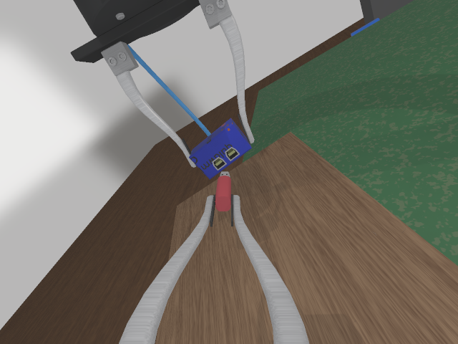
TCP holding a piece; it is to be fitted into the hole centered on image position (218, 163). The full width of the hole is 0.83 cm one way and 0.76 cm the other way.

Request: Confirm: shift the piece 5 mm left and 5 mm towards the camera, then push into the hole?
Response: Not yet. Swing the piece's tail end 2.1° right, pivoting on its tip. Roll it 37.0° counterclockwise, as seen from its tail end. Then make that move, and guide it straight in.
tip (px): (224, 175)
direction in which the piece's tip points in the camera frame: [0.01, -0.43, 0.90]
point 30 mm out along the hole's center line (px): (217, 179)
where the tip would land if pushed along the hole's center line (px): (224, 169)
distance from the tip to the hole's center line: 8 mm
